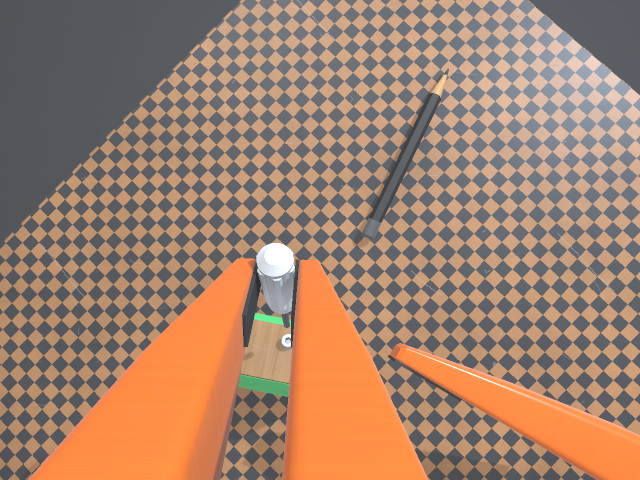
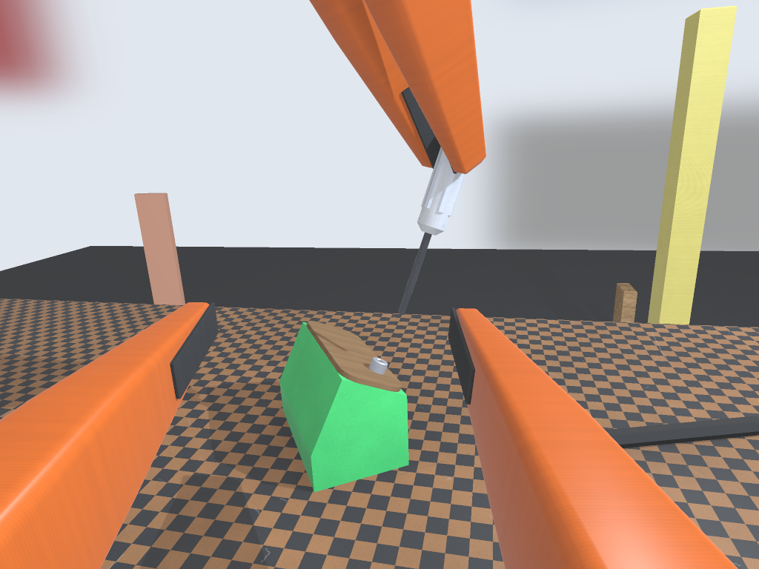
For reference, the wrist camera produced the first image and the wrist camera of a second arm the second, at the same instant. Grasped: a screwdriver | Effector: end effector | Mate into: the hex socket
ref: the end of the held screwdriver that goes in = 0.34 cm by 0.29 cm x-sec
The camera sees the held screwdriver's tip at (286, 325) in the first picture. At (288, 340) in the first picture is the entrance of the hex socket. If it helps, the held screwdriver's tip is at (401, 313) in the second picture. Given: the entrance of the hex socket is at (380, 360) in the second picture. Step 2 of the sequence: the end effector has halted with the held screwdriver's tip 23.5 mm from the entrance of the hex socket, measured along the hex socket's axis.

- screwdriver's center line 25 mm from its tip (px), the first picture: (284, 310)
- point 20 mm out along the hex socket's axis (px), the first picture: (286, 328)
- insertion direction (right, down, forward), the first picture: [-0.03, 0.50, 0.86]
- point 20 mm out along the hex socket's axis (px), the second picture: (397, 320)
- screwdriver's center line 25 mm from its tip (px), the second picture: (418, 261)
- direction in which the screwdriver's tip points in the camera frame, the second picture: [-0.31, 0.94, 0.14]
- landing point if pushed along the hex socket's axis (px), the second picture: (381, 360)
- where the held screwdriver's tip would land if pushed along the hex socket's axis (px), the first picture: (288, 339)
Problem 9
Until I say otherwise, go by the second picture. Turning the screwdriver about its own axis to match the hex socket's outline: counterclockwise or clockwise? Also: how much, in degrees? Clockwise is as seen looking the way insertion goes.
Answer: Can't tell exactly from this view: somewhere between 26° clockwise and 14° counterclockwise. A closer look or another angle would help.
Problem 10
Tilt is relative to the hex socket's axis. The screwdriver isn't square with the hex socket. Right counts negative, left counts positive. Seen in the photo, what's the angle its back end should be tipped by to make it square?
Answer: -4°
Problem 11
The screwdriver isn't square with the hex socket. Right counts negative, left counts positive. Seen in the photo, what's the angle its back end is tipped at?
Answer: 4°
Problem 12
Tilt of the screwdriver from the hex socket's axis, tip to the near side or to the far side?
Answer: far side
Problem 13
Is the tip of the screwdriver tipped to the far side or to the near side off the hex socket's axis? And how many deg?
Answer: 2° to the far side
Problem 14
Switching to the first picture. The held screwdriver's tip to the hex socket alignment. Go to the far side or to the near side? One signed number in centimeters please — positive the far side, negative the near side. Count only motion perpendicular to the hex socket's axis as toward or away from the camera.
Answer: -0.05
